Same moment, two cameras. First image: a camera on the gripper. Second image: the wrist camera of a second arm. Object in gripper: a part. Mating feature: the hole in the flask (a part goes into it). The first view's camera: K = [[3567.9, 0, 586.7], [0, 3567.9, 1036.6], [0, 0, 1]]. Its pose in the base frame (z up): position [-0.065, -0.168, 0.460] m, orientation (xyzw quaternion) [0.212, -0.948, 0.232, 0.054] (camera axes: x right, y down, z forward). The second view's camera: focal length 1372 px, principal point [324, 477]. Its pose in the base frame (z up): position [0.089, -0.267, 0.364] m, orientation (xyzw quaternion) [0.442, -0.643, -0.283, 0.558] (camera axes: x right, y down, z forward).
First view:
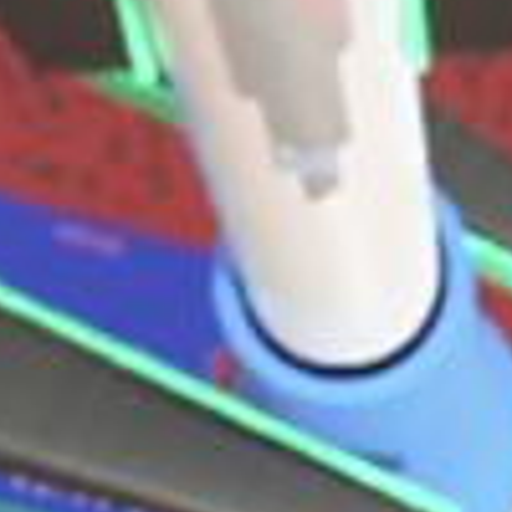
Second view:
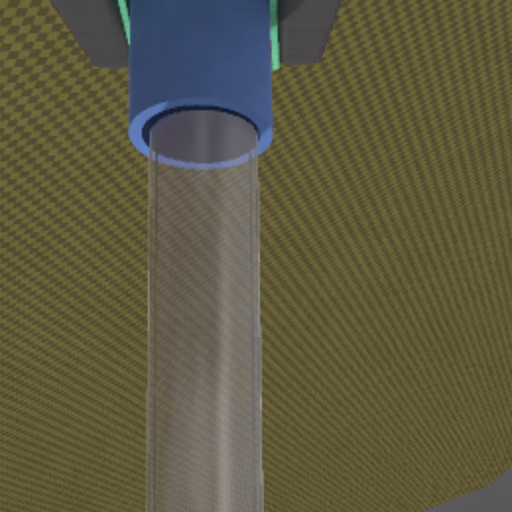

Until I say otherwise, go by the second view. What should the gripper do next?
It's lined up and straight, so guide it straight in.
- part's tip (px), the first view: [340, 267]
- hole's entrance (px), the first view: [342, 276]
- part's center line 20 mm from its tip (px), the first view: [318, 175]
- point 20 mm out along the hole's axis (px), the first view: [320, 183]
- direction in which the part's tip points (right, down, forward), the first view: [-0.01, 0.02, 1.00]
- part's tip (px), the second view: [203, 137]
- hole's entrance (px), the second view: [200, 135]
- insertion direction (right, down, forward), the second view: [-0.03, -0.97, 0.25]
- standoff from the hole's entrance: 0 mm
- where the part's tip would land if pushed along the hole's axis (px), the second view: [203, 134]
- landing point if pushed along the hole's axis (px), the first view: [341, 269]
